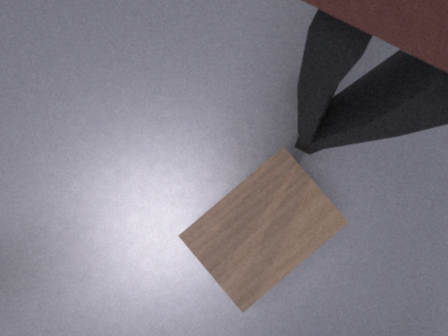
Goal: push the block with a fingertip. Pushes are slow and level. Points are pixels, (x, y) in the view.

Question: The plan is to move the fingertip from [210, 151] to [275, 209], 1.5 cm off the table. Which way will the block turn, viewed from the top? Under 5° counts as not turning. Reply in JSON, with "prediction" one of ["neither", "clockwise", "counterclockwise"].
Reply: {"prediction": "clockwise"}
